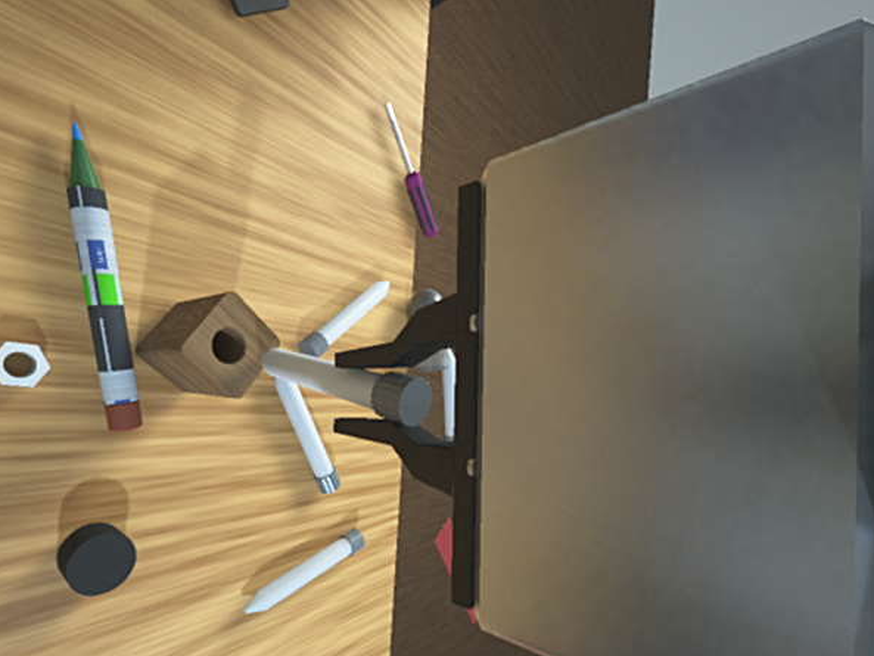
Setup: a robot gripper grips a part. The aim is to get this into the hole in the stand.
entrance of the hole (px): [229, 346]
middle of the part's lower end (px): [263, 358]
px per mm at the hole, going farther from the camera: 2.2
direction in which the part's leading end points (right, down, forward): [-0.68, -0.20, 0.70]
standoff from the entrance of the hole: 0.4 mm
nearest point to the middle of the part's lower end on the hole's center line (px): [229, 346]
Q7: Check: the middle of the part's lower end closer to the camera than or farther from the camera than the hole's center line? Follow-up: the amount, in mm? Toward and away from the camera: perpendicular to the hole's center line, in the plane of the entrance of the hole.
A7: 15.7 mm farther
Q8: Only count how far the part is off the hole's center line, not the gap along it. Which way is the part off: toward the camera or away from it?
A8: Away from the camera, 15.7 mm.
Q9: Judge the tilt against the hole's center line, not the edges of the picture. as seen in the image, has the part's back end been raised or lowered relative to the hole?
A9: it's been lowered.
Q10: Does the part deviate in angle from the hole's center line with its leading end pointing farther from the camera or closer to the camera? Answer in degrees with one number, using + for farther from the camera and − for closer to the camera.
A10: 3
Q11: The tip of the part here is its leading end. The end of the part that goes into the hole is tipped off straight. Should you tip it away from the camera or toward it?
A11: toward
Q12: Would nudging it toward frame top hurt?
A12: No
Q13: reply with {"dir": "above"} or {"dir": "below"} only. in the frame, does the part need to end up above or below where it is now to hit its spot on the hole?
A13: {"dir": "above"}
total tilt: 9°
